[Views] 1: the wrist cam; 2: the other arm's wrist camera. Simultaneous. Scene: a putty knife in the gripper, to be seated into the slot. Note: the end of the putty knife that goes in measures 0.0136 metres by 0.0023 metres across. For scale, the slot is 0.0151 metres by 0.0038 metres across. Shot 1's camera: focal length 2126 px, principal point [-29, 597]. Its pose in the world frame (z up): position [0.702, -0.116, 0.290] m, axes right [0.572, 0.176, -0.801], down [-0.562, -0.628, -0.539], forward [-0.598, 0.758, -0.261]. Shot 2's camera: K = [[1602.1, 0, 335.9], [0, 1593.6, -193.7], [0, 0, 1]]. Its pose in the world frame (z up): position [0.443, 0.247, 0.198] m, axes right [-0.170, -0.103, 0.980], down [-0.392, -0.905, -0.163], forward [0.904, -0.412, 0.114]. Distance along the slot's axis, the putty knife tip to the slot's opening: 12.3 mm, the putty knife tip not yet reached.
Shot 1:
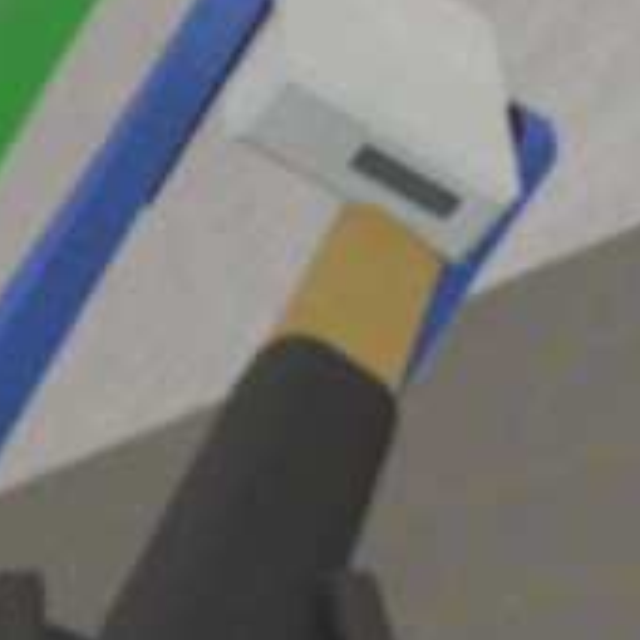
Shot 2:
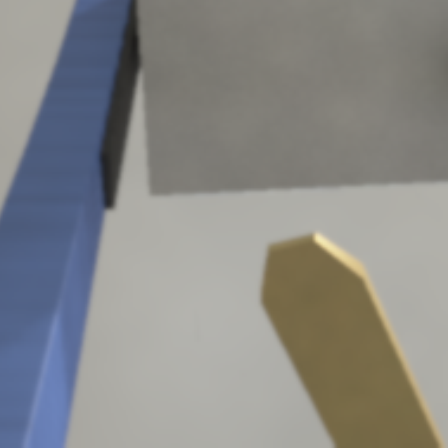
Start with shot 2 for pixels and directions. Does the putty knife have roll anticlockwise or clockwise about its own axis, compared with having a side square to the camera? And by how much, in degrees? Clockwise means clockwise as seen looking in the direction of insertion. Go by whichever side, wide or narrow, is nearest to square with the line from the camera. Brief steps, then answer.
Across its tip, its midline runs from [267, 248] to [315, 236]
Square to the camera, that would run from [269, 253] to [313, 230]
So it's rolled about 19° anticlockwise
So: anticlockwise, 19 degrees

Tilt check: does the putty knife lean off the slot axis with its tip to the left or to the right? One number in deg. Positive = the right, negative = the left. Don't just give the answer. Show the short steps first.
Tip at [291, 242]
30 mm back along its center line: [362, 389]
If it were straight, that would be at [295, 425]
The difference has a component of 69.2 px to the right
At about 7.52 px/mm, that's 69.2 / 7.52 = 9.2 mm
Its rear end leans asin(9.2 / 30) = 18° that way, so its tip points to the left
So: -18

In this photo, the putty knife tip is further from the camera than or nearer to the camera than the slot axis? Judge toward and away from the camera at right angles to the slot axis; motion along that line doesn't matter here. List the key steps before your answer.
Shot 2: tip at [291, 242], slot at [265, 166]
Shot 1: tip at [395, 222], slot at [405, 183]
Let g be the gap along the axis, d the offset away from shot 2's camera, and s the offset to the right in shot 2
s ≈ 2.9 mm
In shot 2 it looks 9.4 mm out along the axis: 0.81 g - 0.59 d + 0.01 s = 9.4
In shot 1 it looks -1.7 mm across the axis (right is positive): 0.65 d - 0.76 s = -1.7
Solving: g = 12.1 mm, d = 0.8 mm
So: further

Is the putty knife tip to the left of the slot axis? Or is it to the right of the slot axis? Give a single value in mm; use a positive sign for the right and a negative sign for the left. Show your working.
Tip at [291, 242], slot at [265, 166]
Gap along the axis ≈ 12.3 mm
Pushed straight in, it lands at [289, 160]
Its miss has a component of 24.4 px to the right
Scale that way ≈ 8.27 px/mm
Offset = 24.4 / 8.27 = 3.0 mm
So: 3.0

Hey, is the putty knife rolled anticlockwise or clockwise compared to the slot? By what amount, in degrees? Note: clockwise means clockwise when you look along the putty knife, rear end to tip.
anticlockwise, 4 degrees

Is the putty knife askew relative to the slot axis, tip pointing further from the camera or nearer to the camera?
nearer

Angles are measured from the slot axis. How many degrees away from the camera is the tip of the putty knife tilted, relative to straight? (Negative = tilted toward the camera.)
-8°

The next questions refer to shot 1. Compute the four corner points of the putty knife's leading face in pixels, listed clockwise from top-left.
[376, 204], [419, 232], [414, 240], [371, 212]

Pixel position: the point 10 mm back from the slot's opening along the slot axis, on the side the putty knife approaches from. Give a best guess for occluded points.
[410, 227]

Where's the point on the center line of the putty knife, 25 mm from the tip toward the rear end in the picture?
[367, 285]

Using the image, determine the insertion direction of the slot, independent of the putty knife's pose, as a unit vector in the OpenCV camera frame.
[0.10, -0.68, 0.73]

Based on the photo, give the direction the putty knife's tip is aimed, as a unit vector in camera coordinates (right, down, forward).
[0.29, -0.43, 0.85]

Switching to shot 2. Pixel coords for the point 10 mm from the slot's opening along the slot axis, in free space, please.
[267, 232]

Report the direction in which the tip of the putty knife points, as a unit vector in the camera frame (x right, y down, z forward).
[-0.30, -0.80, -0.52]

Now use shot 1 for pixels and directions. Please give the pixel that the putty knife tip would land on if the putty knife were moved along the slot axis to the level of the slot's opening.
[390, 168]
